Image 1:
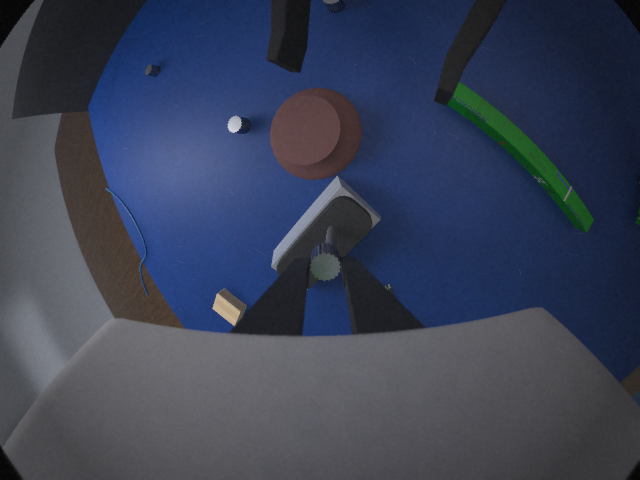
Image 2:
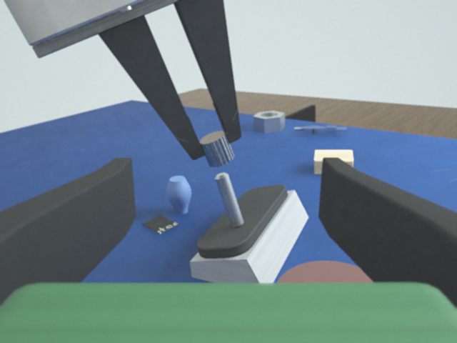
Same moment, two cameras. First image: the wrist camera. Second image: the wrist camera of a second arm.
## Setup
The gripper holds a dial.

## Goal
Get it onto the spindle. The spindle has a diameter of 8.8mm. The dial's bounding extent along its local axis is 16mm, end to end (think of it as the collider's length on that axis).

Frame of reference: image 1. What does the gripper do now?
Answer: Swing the dial's tail end 4 degrees to the left and 10 degrees away from the viewer, pivoting on its leading end. Shift the dial 3 mm to the right and 4 mm away from the viewer. Then guide it straight on.
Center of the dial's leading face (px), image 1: [325, 255]
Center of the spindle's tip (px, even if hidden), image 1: [330, 254]
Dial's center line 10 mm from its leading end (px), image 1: [325, 262]
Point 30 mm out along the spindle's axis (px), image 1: [327, 283]
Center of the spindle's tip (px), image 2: [220, 174]
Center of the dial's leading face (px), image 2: [221, 160]
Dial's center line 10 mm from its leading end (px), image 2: [215, 146]
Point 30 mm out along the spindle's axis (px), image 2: [205, 129]
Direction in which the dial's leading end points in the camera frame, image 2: [0.34, 0.84, 0.42]
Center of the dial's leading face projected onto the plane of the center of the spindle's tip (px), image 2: [226, 174]
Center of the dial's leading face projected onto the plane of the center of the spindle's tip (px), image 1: [326, 247]
